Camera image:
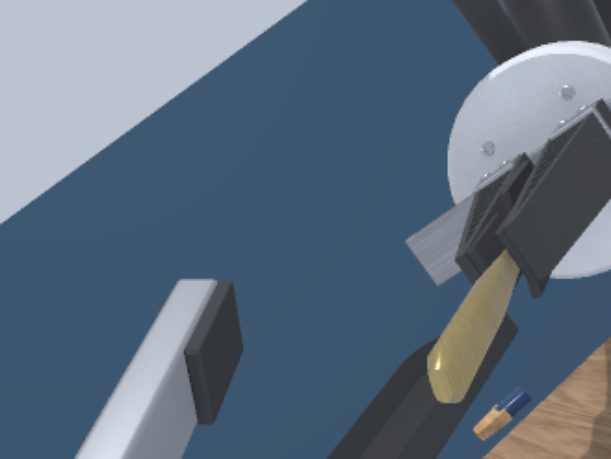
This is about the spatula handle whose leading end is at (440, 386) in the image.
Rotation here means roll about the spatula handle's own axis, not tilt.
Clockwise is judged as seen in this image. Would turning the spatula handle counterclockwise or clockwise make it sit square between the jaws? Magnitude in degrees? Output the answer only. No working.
Counterclockwise, 18°

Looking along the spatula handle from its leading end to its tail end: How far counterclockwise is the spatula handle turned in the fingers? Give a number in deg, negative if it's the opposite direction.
-18
